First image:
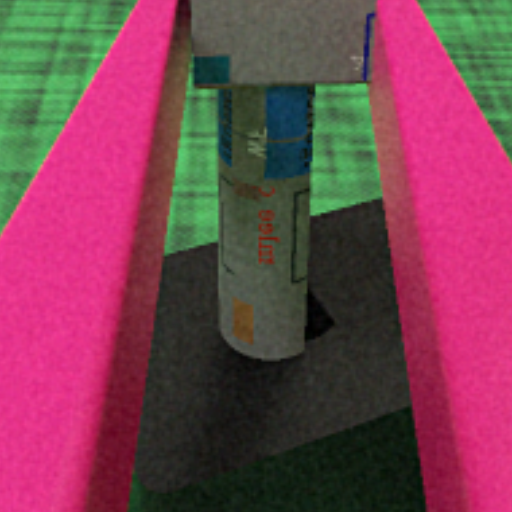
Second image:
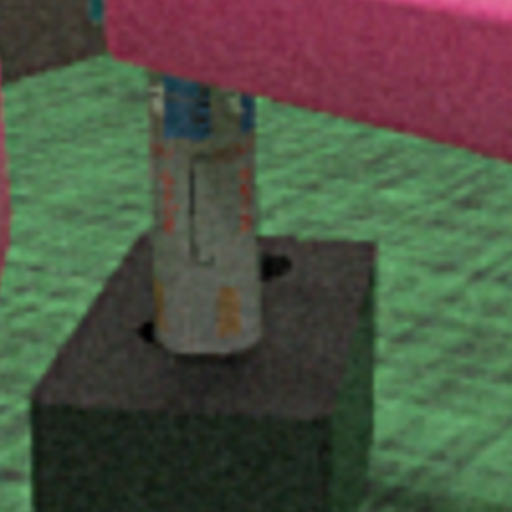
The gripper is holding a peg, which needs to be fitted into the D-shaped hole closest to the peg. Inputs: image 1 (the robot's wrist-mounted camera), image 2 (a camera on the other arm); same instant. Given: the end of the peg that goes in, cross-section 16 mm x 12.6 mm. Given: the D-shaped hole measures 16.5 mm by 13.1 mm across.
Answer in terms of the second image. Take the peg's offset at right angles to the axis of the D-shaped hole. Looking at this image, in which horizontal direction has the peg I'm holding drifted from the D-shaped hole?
To the right.

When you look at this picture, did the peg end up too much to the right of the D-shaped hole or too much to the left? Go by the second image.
right

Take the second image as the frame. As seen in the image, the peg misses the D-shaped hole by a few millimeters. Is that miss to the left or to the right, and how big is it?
To the right, 2.8 mm

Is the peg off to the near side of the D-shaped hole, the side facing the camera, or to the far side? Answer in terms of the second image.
near

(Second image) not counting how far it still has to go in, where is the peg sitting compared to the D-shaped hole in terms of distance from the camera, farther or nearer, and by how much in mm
nearer, 5.5 mm

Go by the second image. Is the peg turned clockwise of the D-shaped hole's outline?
Yes.

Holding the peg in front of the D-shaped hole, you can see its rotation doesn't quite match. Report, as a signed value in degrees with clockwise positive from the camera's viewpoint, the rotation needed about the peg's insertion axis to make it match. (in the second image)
-20 degrees

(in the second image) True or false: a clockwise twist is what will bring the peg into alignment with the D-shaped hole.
False

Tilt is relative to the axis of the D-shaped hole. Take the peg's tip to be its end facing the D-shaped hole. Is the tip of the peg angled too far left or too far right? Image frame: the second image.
Too far right

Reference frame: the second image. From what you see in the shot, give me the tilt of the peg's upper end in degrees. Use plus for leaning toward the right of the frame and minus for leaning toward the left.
-2°

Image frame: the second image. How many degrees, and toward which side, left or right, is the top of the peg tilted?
2 degrees, left
